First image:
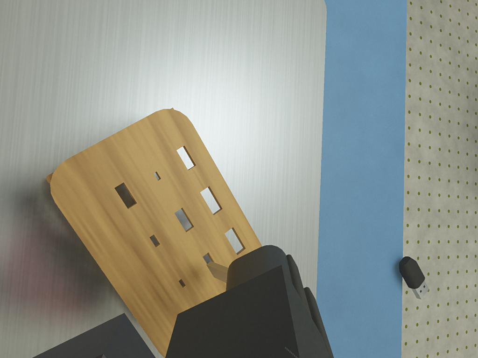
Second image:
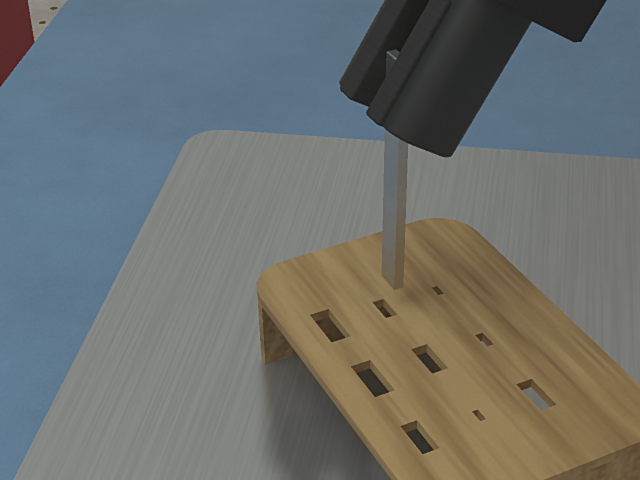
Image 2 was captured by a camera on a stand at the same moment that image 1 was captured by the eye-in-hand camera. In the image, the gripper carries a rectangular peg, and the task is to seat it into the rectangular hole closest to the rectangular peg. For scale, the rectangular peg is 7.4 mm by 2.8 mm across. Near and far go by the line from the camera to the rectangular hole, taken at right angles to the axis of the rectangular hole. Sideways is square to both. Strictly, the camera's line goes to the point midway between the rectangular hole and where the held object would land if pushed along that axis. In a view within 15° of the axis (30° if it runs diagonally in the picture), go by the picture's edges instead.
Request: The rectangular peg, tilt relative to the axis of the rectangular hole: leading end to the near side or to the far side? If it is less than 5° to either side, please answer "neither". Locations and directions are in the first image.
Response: neither
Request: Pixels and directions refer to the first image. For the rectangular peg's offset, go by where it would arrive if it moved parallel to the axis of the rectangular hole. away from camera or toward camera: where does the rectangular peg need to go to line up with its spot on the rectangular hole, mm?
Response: away from camera, 0.8 mm
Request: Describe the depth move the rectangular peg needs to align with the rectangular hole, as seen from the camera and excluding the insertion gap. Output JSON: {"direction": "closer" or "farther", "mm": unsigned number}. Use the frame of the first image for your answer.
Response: {"direction": "farther", "mm": 0.8}
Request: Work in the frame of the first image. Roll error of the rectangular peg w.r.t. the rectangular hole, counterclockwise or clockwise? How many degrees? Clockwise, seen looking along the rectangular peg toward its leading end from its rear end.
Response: 0°
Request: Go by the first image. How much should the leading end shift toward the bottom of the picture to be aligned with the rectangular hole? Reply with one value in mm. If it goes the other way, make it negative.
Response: -3.0
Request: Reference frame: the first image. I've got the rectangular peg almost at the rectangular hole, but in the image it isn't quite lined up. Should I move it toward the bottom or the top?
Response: top
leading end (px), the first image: [212, 269]
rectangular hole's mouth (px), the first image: [209, 261]
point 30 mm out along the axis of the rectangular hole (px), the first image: [238, 272]
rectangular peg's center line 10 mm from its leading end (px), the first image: [221, 272]
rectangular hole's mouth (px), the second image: [384, 307]
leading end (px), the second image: [392, 282]
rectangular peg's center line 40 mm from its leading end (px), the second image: [395, 158]
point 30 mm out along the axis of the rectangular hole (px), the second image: [385, 217]
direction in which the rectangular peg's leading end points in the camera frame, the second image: [0.01, 0.82, 0.57]
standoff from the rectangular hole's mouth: 7.1 mm
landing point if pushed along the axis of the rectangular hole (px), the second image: [392, 302]
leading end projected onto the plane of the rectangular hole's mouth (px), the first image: [206, 266]
